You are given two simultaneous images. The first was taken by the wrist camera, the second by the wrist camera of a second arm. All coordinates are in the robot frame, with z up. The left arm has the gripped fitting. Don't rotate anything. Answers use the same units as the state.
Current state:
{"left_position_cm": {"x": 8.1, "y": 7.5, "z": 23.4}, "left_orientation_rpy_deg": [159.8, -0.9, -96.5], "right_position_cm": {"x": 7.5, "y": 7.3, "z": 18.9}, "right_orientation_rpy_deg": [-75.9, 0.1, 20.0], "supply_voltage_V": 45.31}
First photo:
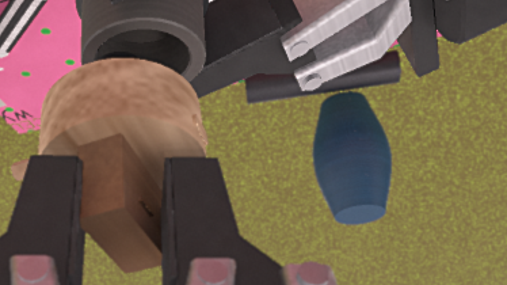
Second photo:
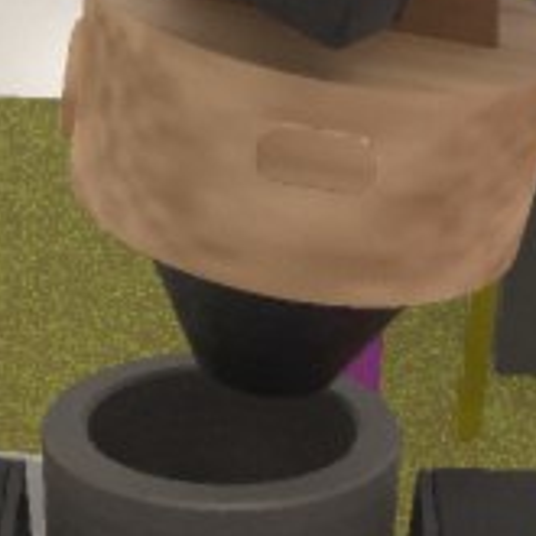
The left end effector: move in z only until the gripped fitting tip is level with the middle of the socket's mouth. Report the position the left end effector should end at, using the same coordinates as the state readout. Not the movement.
{"x": 8.1, "y": 7.5, "z": 23.1}
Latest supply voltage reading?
45.31 V
